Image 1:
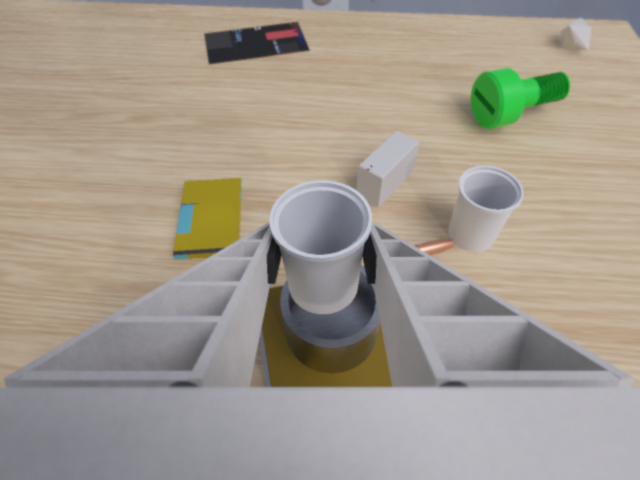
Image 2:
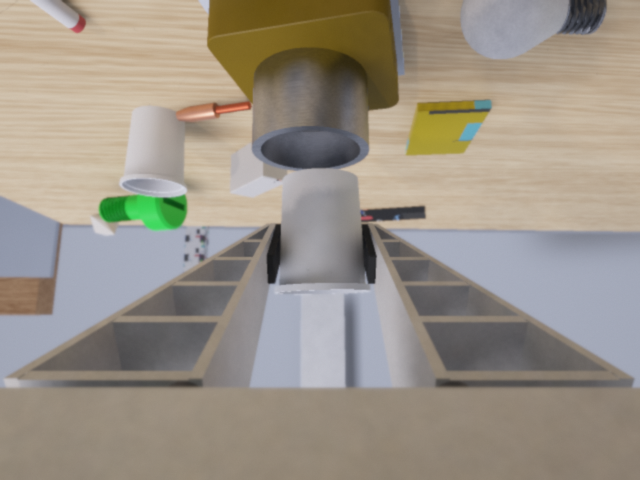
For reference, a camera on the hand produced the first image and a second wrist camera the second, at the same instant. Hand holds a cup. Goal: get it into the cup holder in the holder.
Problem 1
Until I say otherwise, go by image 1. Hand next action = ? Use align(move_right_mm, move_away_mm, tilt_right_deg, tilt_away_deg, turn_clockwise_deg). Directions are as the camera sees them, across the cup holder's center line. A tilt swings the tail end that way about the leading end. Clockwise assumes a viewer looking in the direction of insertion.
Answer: align(3.3, -0.8, 1, -2, 0)
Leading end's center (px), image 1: (323, 283)
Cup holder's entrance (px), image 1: (332, 298)
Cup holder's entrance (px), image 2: (310, 151)
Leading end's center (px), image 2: (320, 180)
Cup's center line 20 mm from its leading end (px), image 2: (321, 237)
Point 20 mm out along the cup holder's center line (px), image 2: (310, 207)
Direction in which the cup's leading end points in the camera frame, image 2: [-0.02, -0.99, 0.17]
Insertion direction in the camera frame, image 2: [-0.01, -0.98, 0.20]
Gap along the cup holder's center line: 10.1 mm
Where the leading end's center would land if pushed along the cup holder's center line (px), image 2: (320, 152)
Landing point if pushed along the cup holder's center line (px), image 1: (323, 296)
